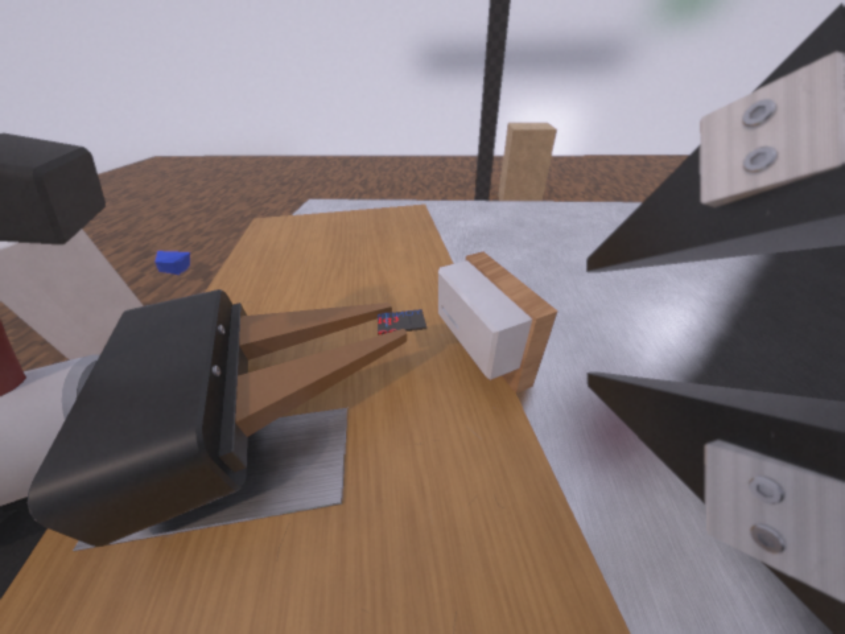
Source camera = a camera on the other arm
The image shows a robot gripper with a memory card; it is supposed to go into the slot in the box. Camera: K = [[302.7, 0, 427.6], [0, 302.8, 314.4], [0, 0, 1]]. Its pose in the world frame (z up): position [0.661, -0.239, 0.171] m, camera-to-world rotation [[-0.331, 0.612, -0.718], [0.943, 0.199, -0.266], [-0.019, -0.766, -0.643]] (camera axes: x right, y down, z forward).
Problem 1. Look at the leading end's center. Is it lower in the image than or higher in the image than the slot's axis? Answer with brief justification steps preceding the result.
Leading end at x=424, y=318, slot at x=449, y=317
Gap along the axis ≈ 16.5 mm
Pushed straight in, it lands at x=445, y=312
Its miss has a component of 6.0 px up in the image
Scale that way ≈ 1.44 px/mm
Offset = 6.0 / 1.44 = 4.2 mm
Final answer: Higher

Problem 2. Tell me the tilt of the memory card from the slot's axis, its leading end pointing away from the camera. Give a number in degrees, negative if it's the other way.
-11

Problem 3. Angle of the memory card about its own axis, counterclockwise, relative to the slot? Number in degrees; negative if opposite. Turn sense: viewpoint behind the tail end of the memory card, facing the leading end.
10

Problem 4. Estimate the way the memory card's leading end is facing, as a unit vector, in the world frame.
[-0.47, 0.88, 0.00]

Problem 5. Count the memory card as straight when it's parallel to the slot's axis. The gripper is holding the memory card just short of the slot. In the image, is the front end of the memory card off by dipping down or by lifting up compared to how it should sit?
down

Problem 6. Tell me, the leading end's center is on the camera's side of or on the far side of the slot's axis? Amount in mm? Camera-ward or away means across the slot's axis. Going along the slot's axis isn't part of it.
Hard to tell from this view: somewhere between 1.0 mm to the far side and 12.0 mm to the far side. I'd look again from closer, or from another side.

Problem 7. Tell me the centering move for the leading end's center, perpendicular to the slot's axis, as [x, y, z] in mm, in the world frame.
[4.2, 4.0, -0.2]

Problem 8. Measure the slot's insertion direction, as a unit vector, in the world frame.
[-0.69, 0.72, 0.00]
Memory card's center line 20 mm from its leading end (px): x=395, y=322
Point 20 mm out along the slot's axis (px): x=423, y=325
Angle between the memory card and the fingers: 15°
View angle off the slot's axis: 69°
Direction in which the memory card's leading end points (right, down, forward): [0.99, -0.12, 0.11]
